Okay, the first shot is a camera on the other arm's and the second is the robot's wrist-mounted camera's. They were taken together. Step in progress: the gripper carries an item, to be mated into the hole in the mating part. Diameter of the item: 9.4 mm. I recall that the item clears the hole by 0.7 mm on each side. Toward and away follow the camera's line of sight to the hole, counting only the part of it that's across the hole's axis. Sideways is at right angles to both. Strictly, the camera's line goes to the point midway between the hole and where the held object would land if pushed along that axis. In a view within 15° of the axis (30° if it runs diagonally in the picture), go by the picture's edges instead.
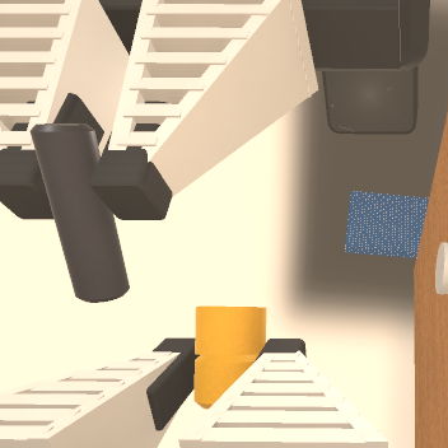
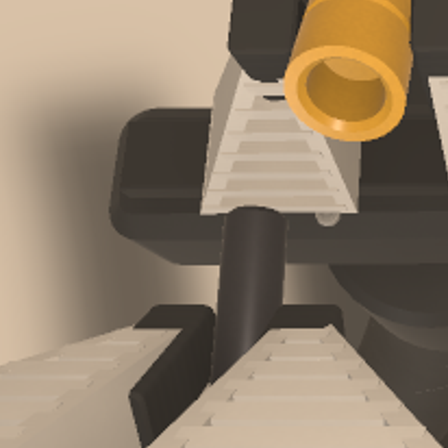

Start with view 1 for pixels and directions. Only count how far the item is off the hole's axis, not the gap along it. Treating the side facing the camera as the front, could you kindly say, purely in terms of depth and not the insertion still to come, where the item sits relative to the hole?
In front of it

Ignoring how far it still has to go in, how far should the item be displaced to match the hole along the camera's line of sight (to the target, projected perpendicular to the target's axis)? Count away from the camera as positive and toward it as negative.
+11.0 mm

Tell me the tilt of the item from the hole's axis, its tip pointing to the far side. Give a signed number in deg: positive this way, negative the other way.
23

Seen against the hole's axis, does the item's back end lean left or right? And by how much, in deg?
left, 10°
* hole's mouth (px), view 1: (231, 307)
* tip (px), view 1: (104, 295)
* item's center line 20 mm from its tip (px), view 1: (79, 195)
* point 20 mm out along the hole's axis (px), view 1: (233, 226)
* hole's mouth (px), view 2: (344, 96)
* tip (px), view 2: (257, 213)
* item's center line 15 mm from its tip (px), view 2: (249, 308)
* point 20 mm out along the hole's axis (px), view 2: (319, 203)
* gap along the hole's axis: 1.7 mm
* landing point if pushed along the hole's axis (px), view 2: (259, 205)
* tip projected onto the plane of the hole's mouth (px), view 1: (104, 304)

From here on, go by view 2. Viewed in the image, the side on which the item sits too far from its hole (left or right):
Left

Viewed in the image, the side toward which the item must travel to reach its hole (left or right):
Right
